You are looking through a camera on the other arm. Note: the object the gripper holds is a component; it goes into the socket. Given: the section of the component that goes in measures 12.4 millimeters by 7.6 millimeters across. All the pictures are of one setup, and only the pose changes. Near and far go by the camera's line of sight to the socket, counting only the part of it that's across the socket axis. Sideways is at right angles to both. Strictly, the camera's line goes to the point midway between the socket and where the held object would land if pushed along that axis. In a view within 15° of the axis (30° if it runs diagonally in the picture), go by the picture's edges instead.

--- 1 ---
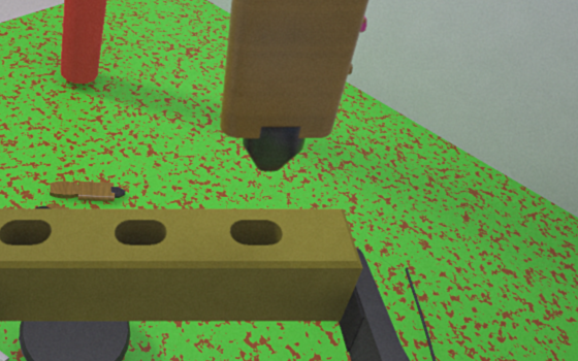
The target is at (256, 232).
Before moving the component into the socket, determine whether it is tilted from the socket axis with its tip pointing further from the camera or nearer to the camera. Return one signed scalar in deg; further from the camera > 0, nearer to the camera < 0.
0

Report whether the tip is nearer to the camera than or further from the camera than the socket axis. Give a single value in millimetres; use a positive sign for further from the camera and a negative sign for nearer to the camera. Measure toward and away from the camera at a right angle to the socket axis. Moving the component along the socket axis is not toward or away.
0.0
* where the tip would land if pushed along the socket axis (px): (256, 232)
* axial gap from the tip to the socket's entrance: 22.1 mm

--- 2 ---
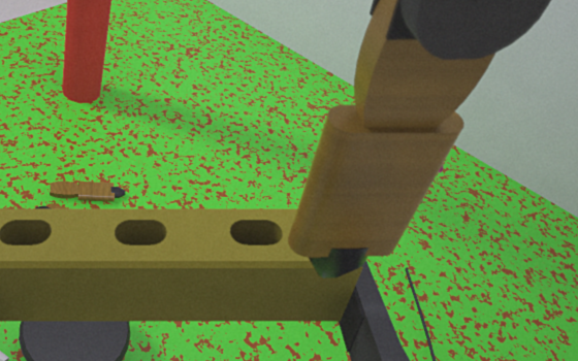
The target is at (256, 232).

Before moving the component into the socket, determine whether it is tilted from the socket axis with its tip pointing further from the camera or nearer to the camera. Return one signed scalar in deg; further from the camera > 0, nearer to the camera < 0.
+1

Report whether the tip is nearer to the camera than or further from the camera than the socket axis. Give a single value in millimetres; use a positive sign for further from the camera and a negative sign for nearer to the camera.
-6.3
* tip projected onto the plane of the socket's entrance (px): (326, 275)
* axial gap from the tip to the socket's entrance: 1.6 mm

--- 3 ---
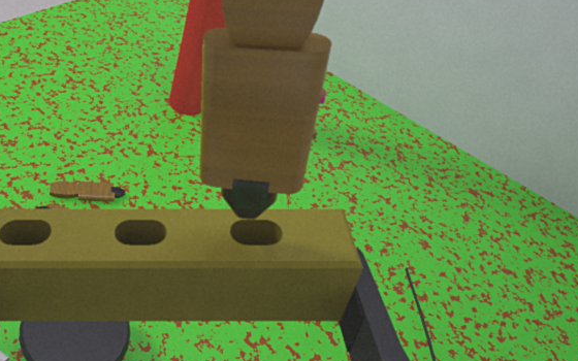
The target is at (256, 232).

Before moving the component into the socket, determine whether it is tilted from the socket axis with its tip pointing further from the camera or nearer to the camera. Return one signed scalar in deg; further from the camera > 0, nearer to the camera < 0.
-2

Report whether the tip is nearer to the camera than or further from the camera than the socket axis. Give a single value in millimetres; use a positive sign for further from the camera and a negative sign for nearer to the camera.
-1.4
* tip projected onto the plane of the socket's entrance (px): (243, 234)
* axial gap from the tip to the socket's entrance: 7.5 mm

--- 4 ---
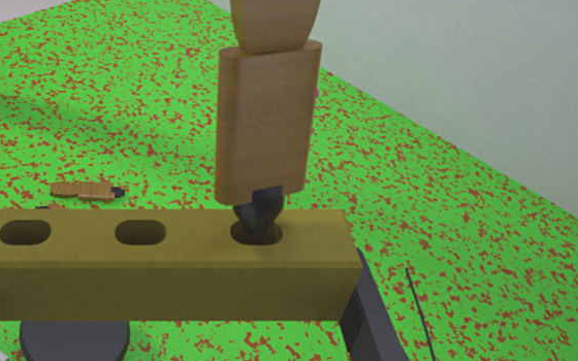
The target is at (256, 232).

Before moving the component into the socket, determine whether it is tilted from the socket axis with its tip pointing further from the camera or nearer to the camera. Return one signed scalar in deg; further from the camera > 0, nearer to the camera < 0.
-14

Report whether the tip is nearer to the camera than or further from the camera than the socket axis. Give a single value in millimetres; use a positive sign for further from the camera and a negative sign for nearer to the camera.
0.0
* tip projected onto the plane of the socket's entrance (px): (255, 231)
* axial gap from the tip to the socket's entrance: 0.8 mm

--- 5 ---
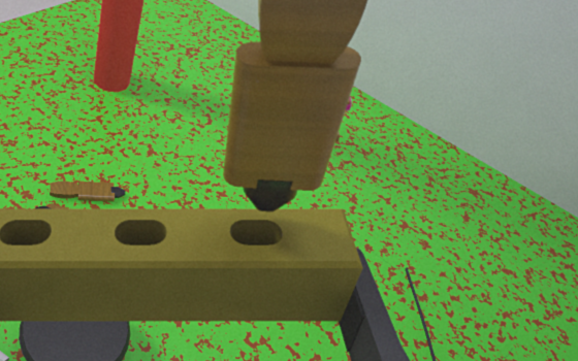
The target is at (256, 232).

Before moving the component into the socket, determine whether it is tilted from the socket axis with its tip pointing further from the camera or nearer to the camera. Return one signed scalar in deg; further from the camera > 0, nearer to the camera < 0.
+4

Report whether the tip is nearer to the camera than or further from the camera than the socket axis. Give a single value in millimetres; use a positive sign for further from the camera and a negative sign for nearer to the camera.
+4.9
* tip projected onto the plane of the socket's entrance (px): (263, 217)
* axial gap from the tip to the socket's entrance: 4.3 mm

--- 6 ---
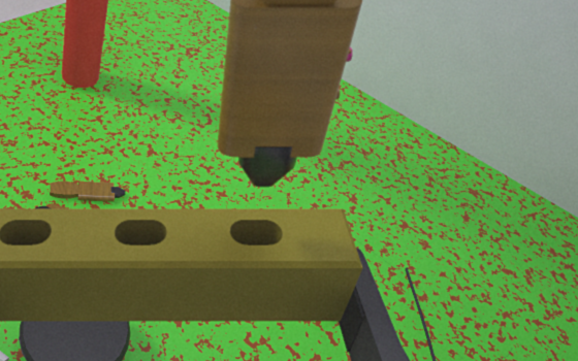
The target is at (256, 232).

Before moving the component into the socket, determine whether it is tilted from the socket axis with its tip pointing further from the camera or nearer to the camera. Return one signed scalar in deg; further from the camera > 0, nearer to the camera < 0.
0

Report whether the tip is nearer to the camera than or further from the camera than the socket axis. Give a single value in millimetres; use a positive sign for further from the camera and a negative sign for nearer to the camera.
+2.9
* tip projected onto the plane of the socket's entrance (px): (255, 222)
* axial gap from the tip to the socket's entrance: 14.3 mm
